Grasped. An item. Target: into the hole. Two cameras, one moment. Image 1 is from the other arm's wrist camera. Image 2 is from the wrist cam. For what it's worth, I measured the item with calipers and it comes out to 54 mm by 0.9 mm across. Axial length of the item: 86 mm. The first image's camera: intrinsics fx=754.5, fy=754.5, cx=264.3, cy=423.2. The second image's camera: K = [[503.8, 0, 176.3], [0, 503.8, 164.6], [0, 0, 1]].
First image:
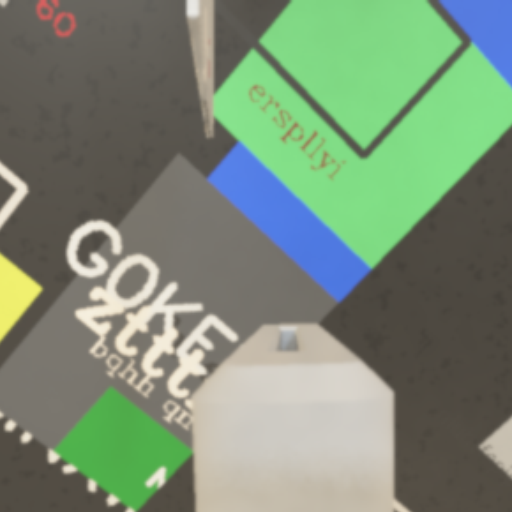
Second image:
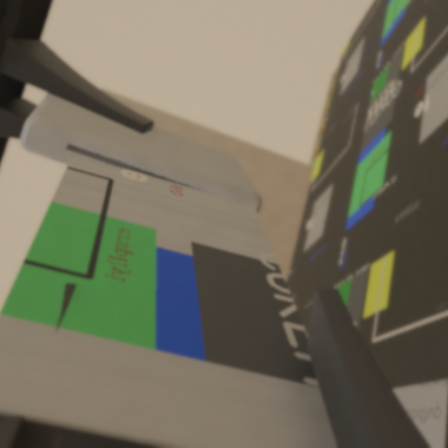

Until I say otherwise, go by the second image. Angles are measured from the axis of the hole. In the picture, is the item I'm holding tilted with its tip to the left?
No

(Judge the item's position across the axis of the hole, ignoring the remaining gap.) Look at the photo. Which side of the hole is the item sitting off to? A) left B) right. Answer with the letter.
B

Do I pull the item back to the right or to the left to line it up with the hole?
left

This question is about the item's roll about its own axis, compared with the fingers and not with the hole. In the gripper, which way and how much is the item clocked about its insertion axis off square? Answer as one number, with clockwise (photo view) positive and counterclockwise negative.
18°

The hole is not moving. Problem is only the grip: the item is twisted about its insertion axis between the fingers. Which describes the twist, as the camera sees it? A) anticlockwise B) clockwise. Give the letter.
B

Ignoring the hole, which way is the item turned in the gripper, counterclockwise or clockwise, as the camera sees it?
It's turned clockwise in the gripper.

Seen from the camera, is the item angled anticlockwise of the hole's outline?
Yes

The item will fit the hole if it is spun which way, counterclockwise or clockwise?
clockwise

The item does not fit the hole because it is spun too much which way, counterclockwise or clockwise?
counterclockwise

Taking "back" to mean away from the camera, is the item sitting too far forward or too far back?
too far forward

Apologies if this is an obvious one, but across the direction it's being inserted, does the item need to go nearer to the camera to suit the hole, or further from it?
further

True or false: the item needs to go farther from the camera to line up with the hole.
True
